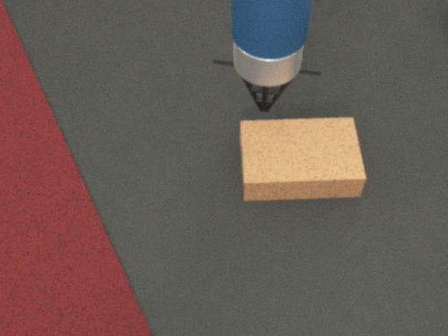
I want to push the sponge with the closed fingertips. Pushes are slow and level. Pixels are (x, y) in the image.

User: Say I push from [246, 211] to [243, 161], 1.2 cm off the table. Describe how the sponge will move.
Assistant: It slides, and turns clockwise by about 25° (seen from above).
